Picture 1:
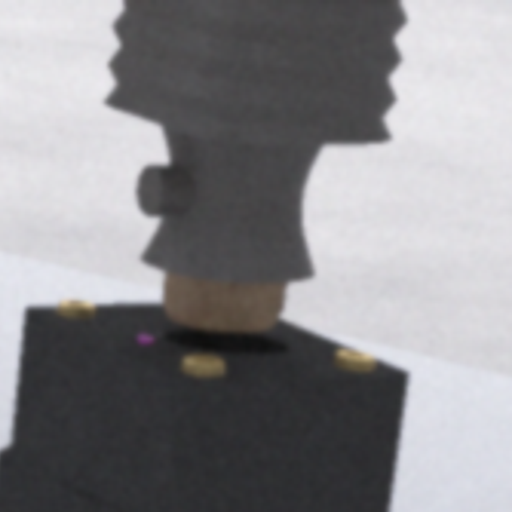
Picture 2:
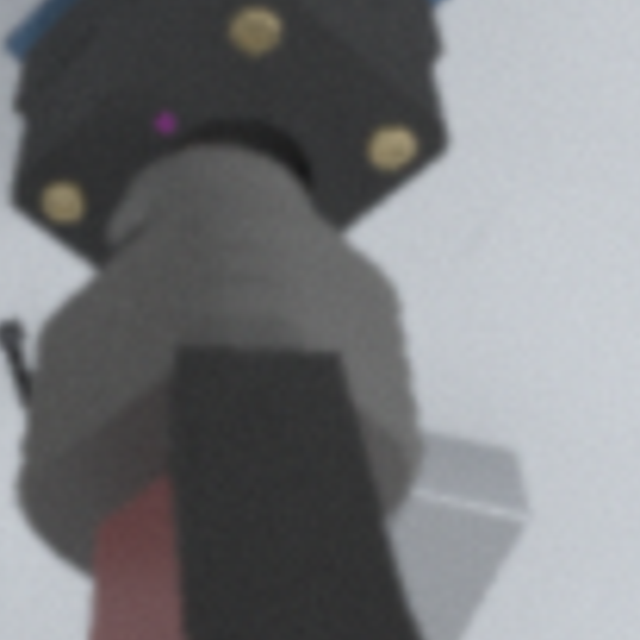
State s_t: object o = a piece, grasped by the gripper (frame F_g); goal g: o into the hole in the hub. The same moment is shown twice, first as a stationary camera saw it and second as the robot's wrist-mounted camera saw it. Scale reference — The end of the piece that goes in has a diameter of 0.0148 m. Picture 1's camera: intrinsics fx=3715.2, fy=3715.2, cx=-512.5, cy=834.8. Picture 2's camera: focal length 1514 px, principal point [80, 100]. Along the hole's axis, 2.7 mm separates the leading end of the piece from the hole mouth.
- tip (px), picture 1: [220, 319]
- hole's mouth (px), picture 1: [225, 338]
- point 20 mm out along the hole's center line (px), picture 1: [246, 175]
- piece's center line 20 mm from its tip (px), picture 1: [241, 155]
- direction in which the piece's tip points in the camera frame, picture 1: [-0.05, 0.94, 0.35]
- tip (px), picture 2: [215, 192]
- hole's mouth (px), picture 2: [237, 180]
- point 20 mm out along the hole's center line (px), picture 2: [240, 294]
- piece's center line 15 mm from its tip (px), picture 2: [215, 277]
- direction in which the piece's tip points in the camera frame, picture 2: [0.08, -0.53, 0.85]
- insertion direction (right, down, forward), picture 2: [0.08, -0.53, 0.85]
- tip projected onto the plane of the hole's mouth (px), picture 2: [215, 178]
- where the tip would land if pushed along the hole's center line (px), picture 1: [218, 342]

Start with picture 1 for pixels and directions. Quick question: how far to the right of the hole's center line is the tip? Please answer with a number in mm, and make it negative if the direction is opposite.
-1

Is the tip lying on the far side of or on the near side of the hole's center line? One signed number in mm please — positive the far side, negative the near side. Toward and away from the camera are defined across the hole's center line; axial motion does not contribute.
-2
